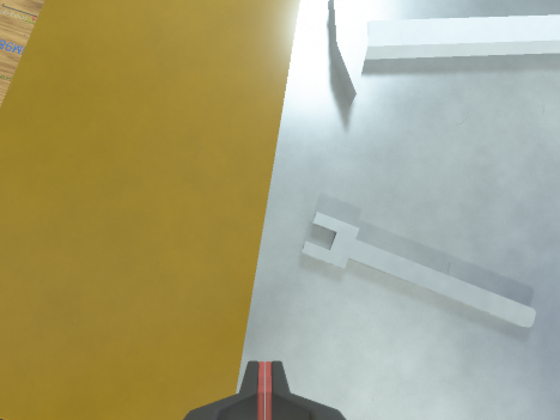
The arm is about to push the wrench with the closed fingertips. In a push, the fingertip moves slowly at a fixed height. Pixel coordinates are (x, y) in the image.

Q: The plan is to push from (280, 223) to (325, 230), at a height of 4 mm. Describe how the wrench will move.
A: It slides along with almost no turn.
